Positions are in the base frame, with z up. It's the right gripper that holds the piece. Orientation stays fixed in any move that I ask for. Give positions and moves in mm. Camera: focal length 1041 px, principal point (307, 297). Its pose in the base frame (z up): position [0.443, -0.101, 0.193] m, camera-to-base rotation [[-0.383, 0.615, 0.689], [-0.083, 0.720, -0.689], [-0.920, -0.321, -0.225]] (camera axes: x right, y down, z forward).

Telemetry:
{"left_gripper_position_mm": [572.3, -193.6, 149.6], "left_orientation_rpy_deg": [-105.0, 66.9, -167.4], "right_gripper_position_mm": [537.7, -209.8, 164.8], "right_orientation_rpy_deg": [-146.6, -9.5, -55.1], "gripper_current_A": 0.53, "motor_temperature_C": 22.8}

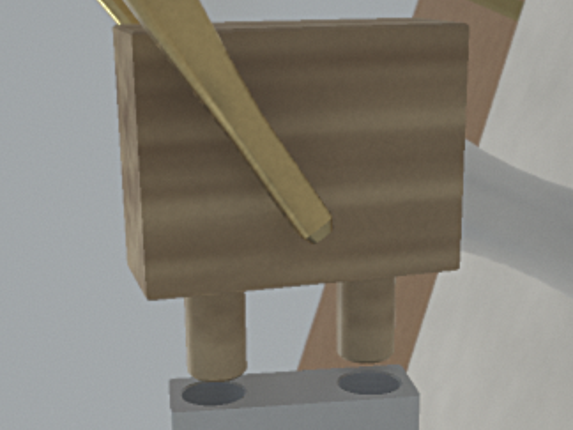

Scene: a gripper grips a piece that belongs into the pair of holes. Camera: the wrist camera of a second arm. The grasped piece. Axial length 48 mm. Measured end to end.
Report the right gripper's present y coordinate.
-209.8 mm

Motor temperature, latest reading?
22.8 C

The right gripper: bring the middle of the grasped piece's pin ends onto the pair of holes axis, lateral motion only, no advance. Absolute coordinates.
[536.0, -206.6, 165.3]
